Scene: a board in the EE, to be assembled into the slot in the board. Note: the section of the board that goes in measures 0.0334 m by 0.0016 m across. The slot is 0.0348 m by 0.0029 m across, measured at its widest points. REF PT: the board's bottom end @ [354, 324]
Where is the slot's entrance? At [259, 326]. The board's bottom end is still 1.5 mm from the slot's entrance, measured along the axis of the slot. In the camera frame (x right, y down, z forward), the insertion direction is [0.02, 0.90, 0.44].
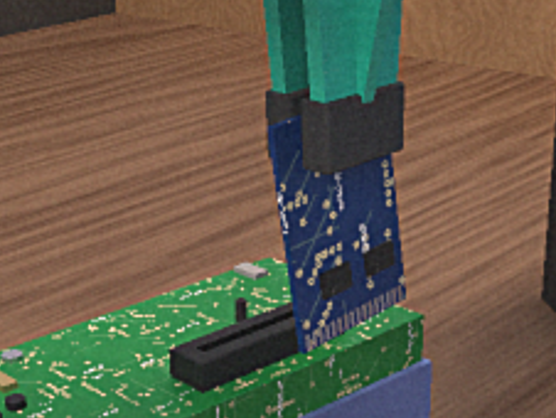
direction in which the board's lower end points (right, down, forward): [0.14, 0.89, 0.43]
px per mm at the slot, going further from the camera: 1.8
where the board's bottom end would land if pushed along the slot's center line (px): [354, 331]

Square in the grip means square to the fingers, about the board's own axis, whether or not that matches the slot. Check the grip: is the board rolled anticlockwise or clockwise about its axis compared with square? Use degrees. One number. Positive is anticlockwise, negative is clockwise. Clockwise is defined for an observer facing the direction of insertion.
2

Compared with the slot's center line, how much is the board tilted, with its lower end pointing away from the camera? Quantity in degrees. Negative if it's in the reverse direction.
-1

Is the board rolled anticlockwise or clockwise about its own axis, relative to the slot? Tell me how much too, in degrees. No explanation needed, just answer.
anticlockwise, 1°

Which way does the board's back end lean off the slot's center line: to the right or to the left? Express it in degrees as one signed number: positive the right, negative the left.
-7

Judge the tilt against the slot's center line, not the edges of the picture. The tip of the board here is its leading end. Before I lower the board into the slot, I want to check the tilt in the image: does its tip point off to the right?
Yes

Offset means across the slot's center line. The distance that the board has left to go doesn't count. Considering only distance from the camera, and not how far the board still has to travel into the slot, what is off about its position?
It is too close to the camera

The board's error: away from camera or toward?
Toward the camera.
